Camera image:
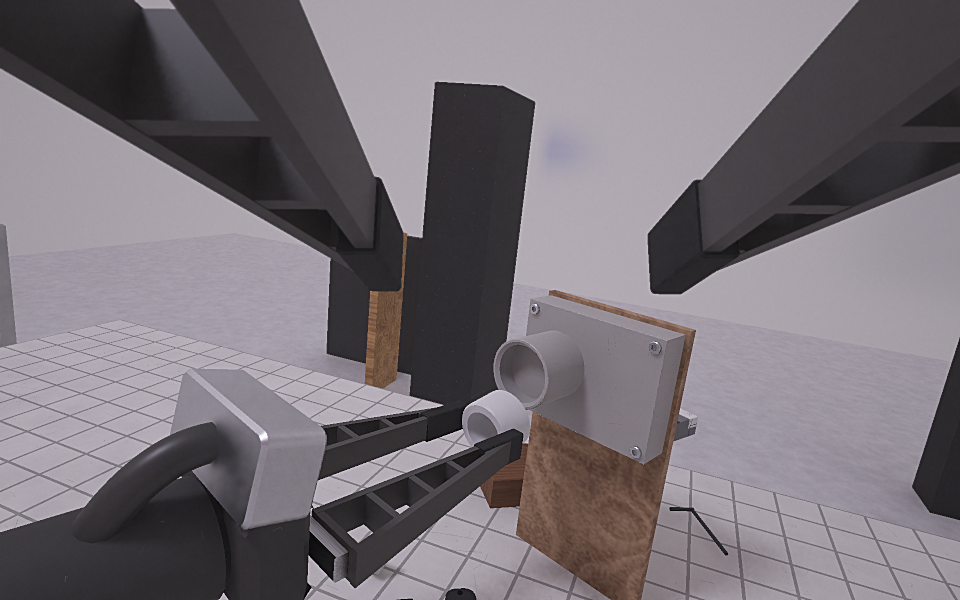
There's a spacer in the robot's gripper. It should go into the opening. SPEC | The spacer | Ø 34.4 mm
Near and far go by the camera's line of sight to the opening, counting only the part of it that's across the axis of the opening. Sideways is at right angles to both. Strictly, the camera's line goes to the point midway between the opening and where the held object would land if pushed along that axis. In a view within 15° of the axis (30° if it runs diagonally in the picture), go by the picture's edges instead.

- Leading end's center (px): (506, 417)
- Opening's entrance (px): (519, 374)
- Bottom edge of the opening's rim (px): (529, 403)
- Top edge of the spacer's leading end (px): (494, 390)
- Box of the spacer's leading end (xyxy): [485, 389, 530, 445]
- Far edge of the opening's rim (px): (499, 381)
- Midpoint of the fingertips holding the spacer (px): (488, 428)
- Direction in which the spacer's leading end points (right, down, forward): [0.68, -0.25, 0.69]
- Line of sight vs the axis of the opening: 42°
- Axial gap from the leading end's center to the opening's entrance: 6.9 mm
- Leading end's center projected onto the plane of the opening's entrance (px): (514, 414)

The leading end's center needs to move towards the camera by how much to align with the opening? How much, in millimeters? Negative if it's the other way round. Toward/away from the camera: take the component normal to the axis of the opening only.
14.1

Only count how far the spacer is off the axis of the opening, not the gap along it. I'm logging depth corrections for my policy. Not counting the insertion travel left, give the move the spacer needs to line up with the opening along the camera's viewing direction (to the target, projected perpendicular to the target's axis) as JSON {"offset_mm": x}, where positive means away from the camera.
{"offset_mm": -14.1}

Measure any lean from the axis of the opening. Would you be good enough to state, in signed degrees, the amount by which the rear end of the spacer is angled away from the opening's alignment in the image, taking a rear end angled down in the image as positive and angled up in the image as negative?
+8°

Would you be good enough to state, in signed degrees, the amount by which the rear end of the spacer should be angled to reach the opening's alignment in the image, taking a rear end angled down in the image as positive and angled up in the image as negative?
-8°

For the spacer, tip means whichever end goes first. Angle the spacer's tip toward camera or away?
away

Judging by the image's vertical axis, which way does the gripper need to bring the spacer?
Up

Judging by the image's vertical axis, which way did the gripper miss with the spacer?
Down
